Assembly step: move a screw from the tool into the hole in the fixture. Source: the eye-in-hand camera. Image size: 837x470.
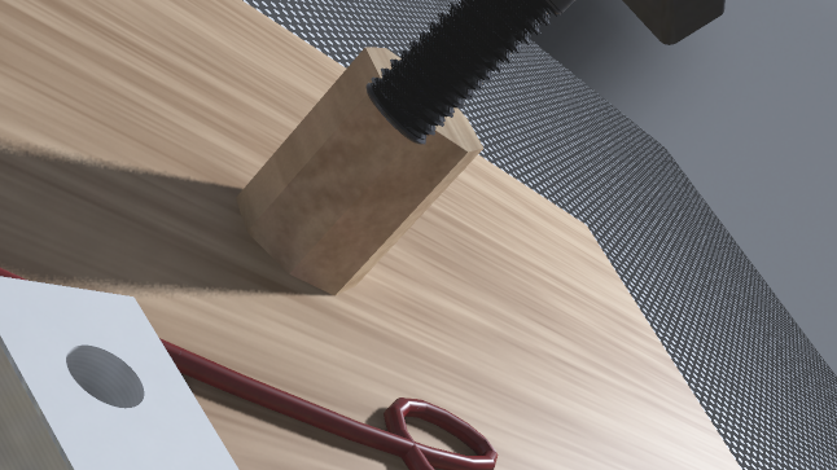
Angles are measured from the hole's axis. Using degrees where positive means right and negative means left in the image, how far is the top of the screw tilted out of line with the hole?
4°
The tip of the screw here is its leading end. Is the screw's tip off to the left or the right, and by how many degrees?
The left, 4°
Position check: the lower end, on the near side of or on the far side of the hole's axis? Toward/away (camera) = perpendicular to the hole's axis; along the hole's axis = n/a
Far side
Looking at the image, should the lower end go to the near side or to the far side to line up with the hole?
Near side
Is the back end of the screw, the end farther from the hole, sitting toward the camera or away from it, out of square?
Away from it
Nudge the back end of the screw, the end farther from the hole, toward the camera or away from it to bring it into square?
Toward the camera
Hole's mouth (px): (106, 376)
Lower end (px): (393, 115)
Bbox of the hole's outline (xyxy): [66, 345, 144, 408]
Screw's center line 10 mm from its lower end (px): (467, 44)
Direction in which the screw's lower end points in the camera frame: [-0.75, 0.63, 0.21]
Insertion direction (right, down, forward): [-0.70, 0.65, 0.29]
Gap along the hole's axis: 42.1 mm
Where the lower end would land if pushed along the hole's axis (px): (143, 397)
